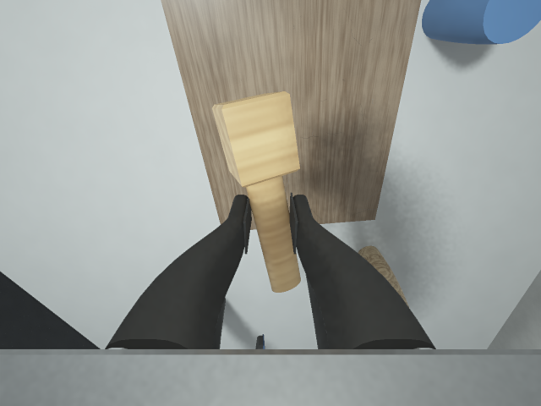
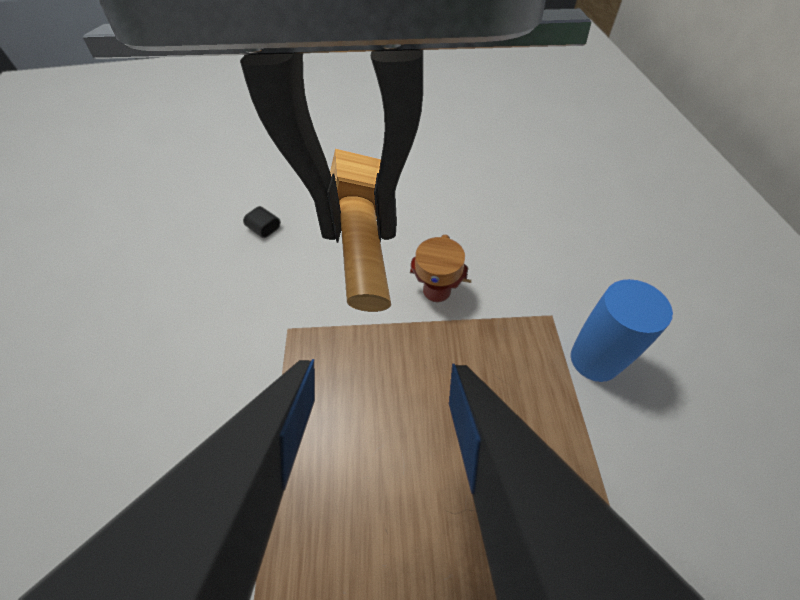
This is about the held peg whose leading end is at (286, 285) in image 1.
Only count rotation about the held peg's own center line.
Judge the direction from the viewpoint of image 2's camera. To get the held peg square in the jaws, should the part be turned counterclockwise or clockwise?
counterclockwise
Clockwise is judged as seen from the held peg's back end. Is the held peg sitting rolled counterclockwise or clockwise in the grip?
counterclockwise
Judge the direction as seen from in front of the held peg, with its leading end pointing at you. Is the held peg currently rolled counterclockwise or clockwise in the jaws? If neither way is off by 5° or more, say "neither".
clockwise
